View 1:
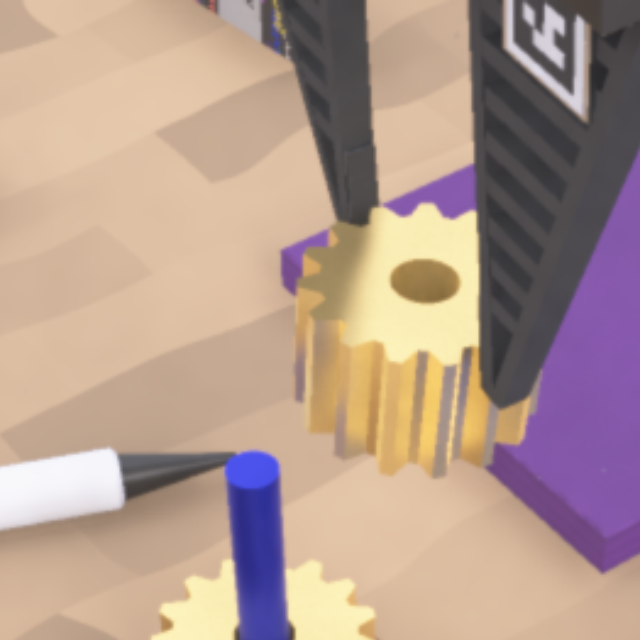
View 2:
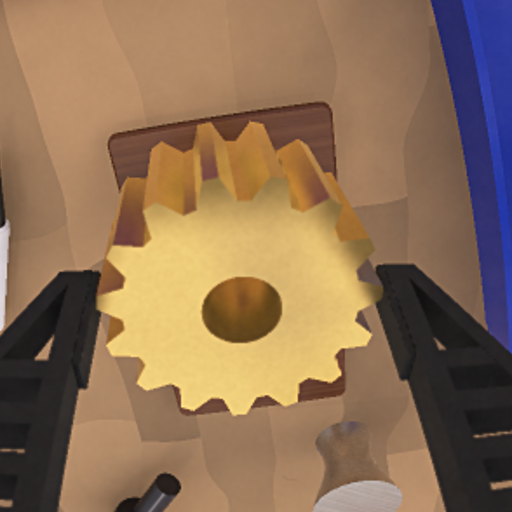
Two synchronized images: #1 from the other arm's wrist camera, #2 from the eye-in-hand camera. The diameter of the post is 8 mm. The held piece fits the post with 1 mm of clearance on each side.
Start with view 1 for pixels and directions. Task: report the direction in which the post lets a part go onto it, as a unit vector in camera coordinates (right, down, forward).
[0.06, 0.65, 0.76]

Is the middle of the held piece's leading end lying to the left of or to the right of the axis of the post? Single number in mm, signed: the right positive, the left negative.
24.0

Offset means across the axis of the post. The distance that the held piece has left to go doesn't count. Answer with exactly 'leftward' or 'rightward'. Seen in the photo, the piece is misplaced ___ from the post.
rightward

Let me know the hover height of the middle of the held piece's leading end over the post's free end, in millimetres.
1.2 mm

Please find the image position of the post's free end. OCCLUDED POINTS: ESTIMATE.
x=252, y=469

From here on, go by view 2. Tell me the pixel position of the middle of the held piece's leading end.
x=230, y=233

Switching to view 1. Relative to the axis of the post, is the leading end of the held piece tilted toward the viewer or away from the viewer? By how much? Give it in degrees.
0°

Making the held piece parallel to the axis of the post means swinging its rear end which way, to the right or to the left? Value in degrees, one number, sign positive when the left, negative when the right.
3

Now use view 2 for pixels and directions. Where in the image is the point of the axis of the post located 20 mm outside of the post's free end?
x=242, y=445

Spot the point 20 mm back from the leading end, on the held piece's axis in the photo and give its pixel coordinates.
x=241, y=307

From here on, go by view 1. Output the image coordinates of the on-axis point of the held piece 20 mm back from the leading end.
x=424, y=286

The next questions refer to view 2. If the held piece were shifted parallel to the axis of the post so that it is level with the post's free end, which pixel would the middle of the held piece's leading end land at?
x=229, y=229

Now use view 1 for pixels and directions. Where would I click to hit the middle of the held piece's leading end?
x=414, y=394

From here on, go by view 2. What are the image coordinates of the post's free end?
x=237, y=360

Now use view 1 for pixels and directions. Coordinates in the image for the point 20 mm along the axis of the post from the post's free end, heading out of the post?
x=244, y=362

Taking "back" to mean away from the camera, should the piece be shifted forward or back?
forward

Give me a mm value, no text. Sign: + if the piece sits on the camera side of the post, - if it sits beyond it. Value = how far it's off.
-13.6

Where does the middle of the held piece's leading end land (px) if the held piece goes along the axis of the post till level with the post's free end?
x=414, y=400

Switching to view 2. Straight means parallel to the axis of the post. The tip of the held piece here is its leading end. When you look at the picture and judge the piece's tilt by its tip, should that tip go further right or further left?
The tip should go further right.

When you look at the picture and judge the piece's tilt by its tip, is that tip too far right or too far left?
The tip is too far left.

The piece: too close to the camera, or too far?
Too close

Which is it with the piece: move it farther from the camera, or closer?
Move it farther from the camera, 27.6 mm.
